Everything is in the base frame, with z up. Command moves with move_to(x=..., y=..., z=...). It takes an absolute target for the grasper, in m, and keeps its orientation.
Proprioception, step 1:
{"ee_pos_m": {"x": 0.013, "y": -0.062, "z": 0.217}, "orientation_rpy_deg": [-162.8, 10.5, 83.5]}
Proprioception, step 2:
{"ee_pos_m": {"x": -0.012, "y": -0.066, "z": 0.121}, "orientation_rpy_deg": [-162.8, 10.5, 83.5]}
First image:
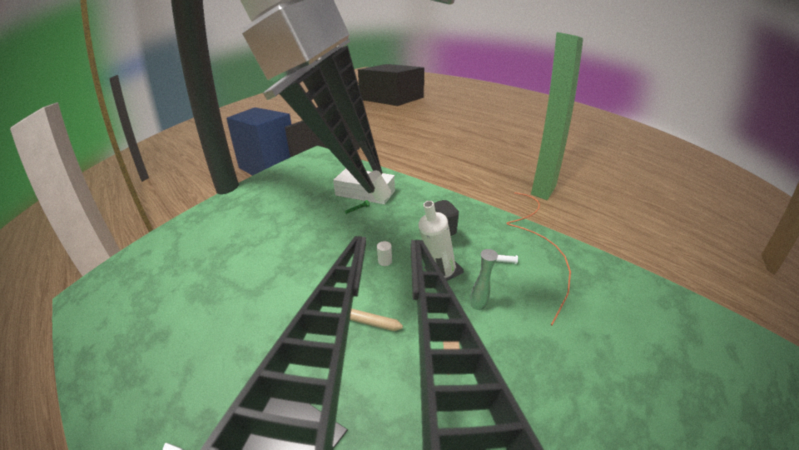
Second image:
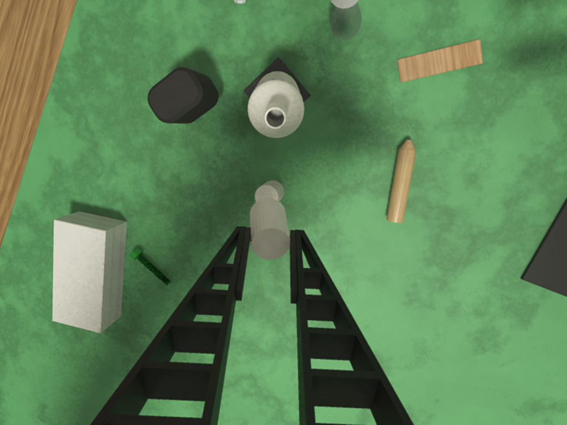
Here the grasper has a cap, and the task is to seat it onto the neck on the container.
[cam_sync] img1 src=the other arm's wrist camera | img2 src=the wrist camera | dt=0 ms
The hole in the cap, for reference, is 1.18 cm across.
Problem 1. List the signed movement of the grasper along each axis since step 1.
{"x": -0.025, "y": -0.004, "z": -0.096}
